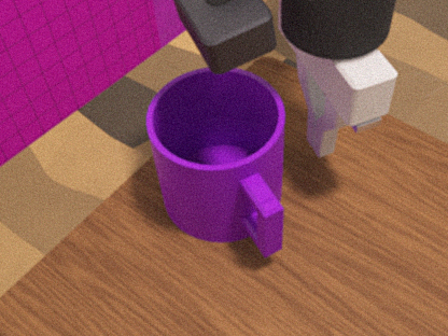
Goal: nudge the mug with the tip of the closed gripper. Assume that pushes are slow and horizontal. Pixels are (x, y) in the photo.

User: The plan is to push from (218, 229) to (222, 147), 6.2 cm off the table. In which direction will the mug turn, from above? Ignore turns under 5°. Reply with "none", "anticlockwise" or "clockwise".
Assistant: none
